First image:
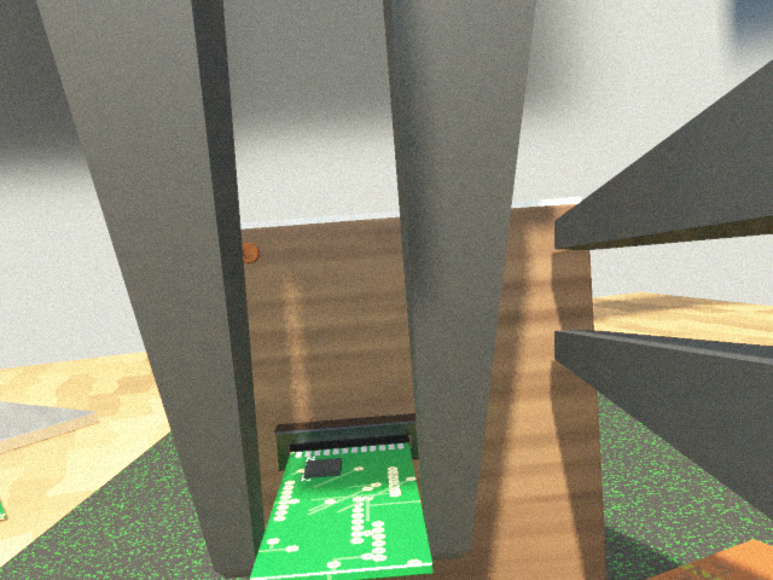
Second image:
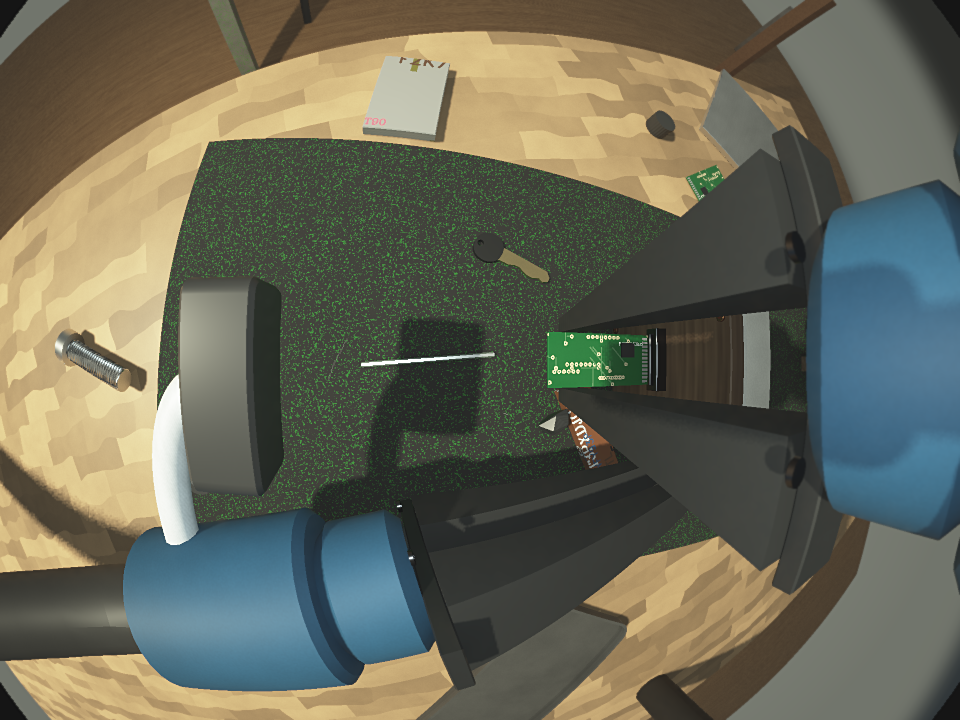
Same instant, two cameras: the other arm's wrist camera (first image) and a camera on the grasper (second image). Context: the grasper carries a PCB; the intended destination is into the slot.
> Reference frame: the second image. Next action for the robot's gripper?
It's lined up and straight, so guide it straight in.
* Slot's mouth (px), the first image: (349, 446)
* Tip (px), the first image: (350, 451)
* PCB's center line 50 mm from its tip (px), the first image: (343, 550)
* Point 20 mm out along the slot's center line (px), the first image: (347, 476)
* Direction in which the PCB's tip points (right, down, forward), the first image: [-0.03, -0.09, 1.00]
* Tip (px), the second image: (646, 359)
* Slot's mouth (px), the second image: (651, 359)
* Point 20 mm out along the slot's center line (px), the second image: (621, 359)
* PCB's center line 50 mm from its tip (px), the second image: (564, 359)
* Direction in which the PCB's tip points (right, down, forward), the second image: [0.98, 0.00, 0.22]
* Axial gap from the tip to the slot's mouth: 3.2 mm
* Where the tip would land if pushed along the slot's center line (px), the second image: (651, 359)
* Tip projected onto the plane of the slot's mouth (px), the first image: (350, 446)
